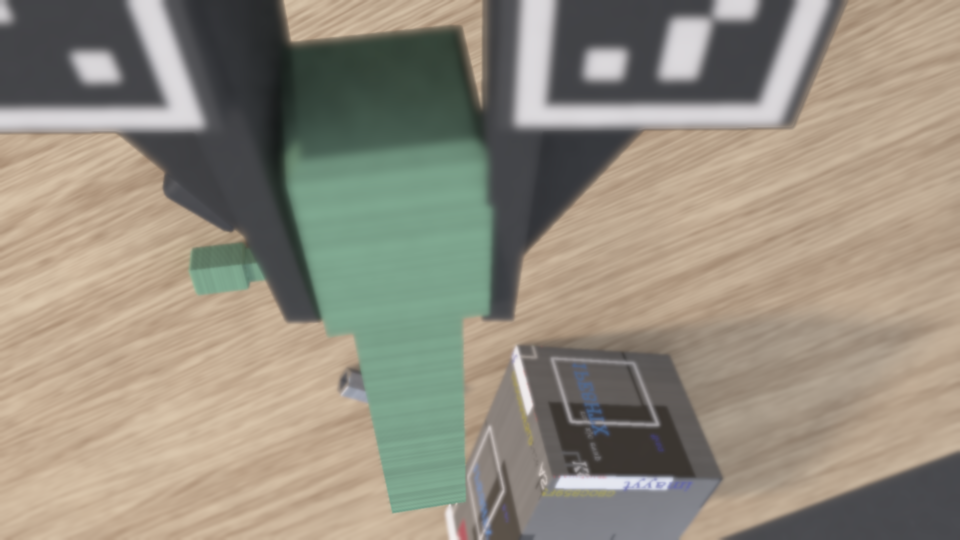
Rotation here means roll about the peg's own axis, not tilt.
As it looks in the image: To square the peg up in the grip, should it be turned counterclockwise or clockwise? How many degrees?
9° clockwise
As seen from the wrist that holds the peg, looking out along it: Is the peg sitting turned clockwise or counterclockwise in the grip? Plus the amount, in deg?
9° counterclockwise
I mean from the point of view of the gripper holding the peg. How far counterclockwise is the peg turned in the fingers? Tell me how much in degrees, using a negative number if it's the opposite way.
9
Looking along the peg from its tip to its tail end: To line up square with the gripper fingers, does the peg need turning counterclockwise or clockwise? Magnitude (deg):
9° counterclockwise
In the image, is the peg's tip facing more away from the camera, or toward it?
Away
